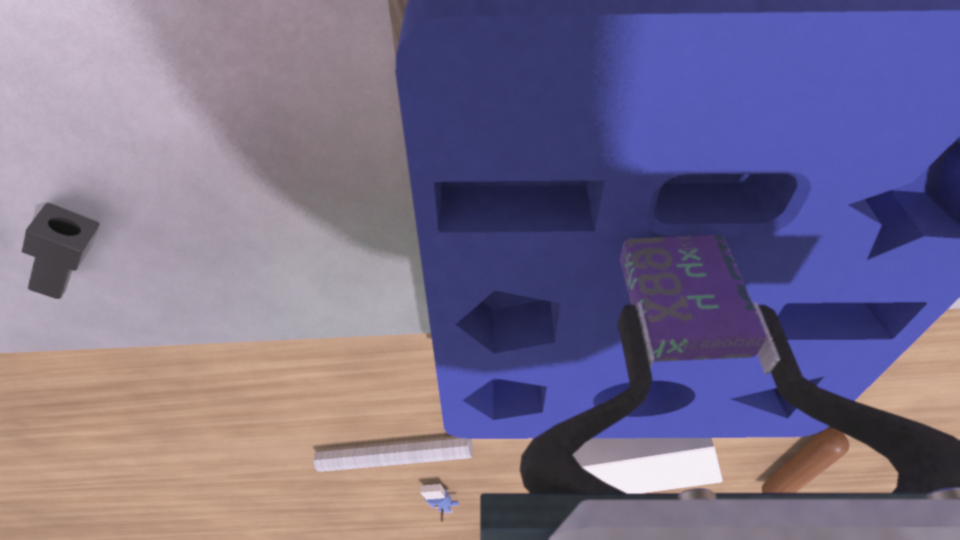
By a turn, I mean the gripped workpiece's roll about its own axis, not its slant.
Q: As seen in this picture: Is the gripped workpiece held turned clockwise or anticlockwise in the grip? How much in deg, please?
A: 2° anticlockwise
